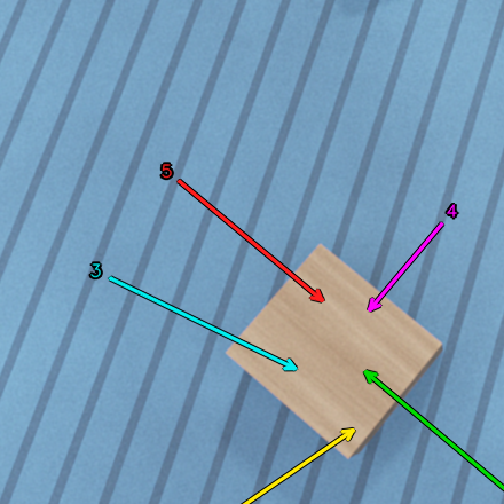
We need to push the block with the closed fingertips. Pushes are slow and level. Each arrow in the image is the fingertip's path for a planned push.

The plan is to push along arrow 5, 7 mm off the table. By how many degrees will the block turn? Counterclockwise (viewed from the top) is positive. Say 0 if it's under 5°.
-26
